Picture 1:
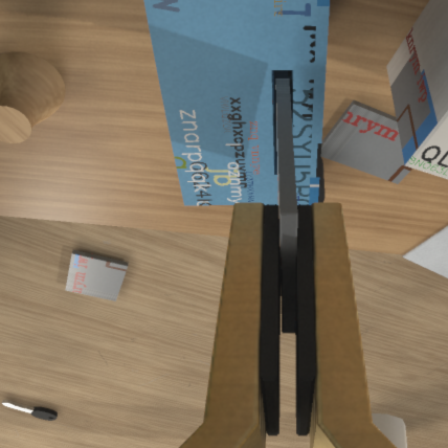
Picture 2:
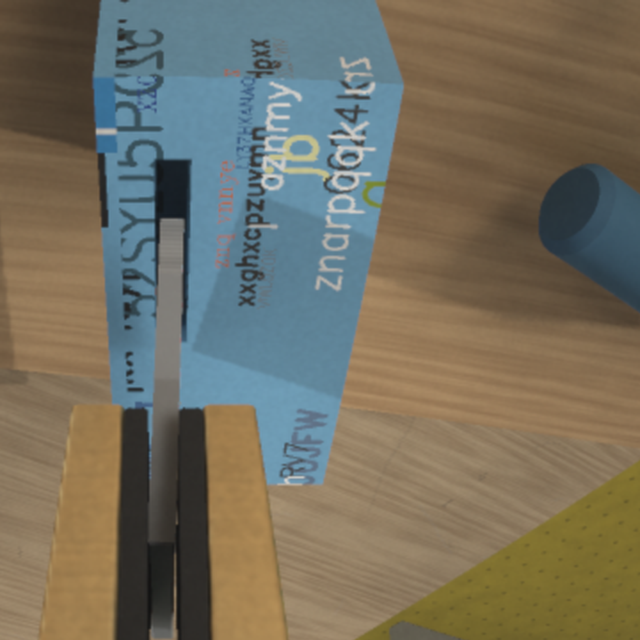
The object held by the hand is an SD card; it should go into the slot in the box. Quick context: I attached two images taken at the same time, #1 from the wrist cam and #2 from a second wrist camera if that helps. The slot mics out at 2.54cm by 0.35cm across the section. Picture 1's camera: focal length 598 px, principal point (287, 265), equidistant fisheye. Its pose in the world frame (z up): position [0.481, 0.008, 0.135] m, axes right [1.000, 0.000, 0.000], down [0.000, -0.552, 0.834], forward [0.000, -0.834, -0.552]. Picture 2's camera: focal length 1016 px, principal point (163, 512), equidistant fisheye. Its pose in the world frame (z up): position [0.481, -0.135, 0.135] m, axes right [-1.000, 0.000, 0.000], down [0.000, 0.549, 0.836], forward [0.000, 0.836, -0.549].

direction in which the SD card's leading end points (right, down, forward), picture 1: [-0.03, -0.74, 0.67]
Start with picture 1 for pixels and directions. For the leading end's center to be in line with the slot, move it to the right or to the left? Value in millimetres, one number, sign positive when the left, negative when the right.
0
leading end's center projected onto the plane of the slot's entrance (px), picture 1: (283, 121)
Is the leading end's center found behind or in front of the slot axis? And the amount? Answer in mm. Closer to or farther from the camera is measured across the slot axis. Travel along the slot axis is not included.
in front, 1 mm
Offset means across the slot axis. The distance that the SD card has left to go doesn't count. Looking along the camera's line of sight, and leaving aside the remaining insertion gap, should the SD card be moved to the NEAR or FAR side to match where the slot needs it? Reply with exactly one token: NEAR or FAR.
FAR
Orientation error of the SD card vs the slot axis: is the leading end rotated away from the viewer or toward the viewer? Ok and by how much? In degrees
away, 9 deg
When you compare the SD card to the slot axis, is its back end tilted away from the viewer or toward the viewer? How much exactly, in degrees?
toward, 9 deg
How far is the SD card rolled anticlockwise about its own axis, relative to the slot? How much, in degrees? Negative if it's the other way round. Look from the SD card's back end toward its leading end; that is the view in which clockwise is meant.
0
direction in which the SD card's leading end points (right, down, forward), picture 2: [0.03, -0.91, 0.41]
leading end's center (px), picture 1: (283, 138)
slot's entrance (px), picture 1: (282, 126)
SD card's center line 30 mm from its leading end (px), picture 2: (162, 576)
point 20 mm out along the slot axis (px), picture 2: (173, 408)
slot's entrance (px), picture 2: (172, 258)
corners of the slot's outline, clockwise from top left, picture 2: (153, 159), (191, 159), (187, 342), (155, 342)
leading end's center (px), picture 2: (171, 295)
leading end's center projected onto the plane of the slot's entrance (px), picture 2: (171, 266)
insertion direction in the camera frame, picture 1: [0.00, -0.83, 0.55]
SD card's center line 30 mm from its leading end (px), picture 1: (288, 269)
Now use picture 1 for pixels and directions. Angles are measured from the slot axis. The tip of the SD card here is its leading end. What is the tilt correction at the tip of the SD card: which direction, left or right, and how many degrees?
Right, 2°
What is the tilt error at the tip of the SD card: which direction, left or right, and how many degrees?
Left, 2°
